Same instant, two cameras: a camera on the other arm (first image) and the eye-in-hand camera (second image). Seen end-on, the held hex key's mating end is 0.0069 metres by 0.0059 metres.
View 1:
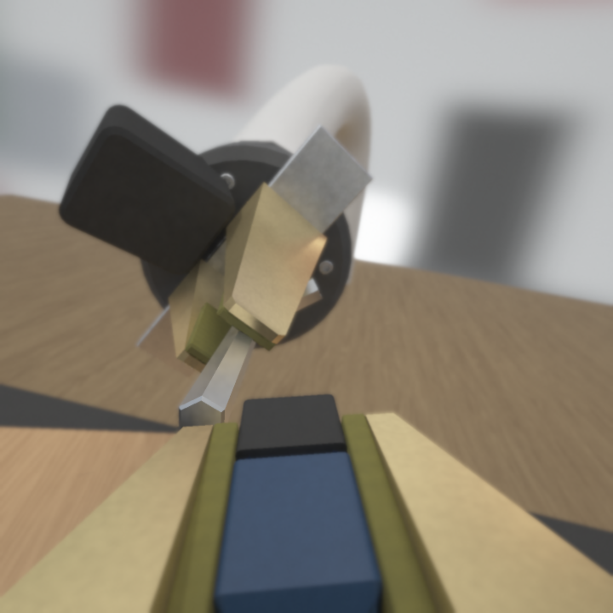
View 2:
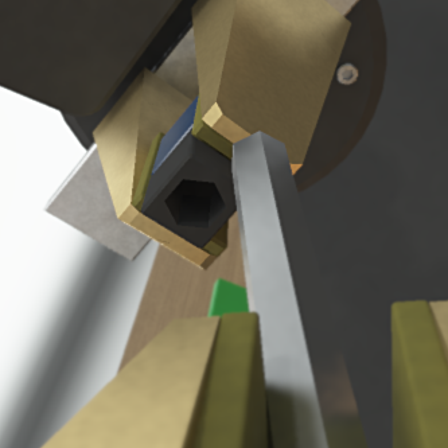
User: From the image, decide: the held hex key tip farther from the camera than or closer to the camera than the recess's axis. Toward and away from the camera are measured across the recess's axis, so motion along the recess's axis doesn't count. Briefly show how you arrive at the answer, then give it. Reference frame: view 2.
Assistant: View 2: tip at (257,154), recess at (195,204)
View 1: tip at (200,421), recess at (290,429)
Let g be the gap along the axis, d the offset away from view 2's camera, and s the offset to the right in view 2
s ≈ 7.1 mm
In view 2 it looks -6.5 mm out along the axis: 0.49 g + 0.87 d - 0.08 s = -6.5
In view 1 it looks 1.7 mm out along the axis: 0.59 g - 0.46 d - 0.66 s = 1.7
Solving: g = 3.8 mm, d = -9.0 mm
Answer: closer
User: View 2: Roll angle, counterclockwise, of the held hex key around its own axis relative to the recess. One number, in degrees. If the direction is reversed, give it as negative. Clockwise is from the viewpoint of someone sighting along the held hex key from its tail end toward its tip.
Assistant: -24
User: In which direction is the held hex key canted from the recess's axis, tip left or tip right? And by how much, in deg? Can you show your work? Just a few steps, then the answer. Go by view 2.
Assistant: Tip at (257,154)
30 mm back along its center line: (297,354)
If it were straight, that would be at (267,325)
The difference has a component of 33.2 px right
At about 13.26 px/mm, that's 33.2 / 13.26 = 2.5 mm
Its tail end leans asin(2.5 / 30) = 5° that way, so its tip points left
Answer: 5 degrees left
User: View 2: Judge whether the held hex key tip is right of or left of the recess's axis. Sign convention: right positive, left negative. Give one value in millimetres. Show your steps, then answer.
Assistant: Tip at (257,154), recess at (195,204)
Gap along the axis ≈ 3.8 mm
Pushed straight in, it lands at (257,141)
Its miss has a component of 58.0 px right
Scale that way ≈ 8.14 px/mm
Offset = 58.0 / 8.14 = 7.1 mm
Answer: +7.1
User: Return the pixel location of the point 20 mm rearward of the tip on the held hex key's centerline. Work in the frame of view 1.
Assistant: (227,368)
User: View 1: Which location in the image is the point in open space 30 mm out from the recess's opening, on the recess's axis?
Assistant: (285,334)
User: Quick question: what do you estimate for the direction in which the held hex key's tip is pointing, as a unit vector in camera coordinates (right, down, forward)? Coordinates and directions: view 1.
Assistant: [0.03, 0.19, -0.98]
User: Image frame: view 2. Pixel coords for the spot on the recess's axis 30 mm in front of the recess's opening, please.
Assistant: (171,381)
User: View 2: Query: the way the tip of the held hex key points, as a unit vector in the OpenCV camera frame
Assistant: [-0.22, -0.51, 0.83]
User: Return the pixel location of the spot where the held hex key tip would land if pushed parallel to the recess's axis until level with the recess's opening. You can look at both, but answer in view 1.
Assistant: (194,440)
